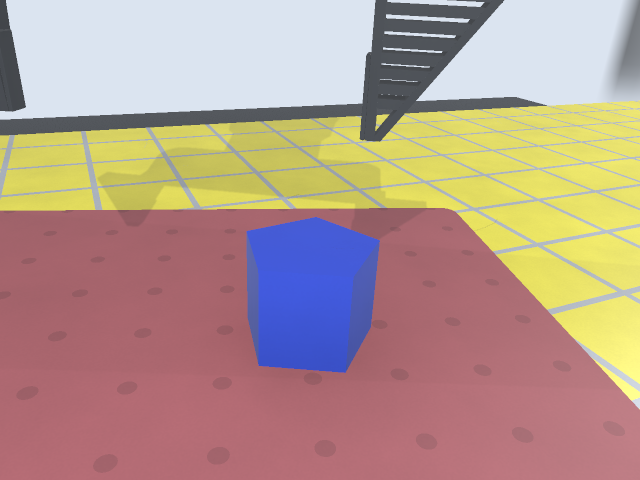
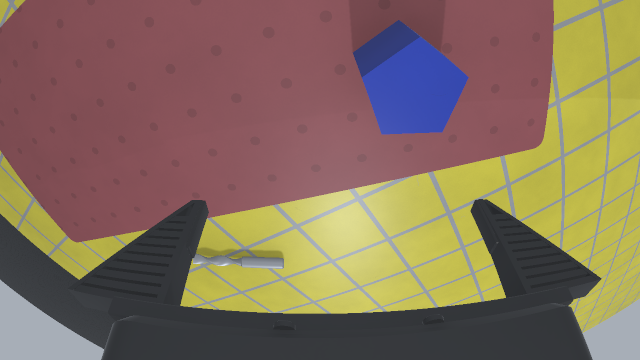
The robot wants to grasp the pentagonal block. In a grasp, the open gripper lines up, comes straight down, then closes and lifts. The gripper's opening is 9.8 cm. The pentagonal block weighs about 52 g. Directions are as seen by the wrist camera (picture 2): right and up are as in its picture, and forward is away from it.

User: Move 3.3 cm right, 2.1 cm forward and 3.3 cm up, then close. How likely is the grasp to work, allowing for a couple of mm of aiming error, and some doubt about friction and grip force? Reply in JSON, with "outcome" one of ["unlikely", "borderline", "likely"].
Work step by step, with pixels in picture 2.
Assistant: Open fingertips: [301, 123] and [510, 131]
Their height above the table: 4.6 cm
Way in: clear.
Between the pads: nothing. They close 0.9 cm short of it.
Answer: {"outcome": "unlikely"}

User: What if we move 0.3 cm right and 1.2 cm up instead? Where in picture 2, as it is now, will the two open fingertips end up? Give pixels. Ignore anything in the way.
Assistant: [215, 173] and [479, 174]

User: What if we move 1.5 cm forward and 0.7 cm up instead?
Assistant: [219, 184] and [456, 184]

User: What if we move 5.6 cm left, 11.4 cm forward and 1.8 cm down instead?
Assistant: [191, 216] and [322, 218]
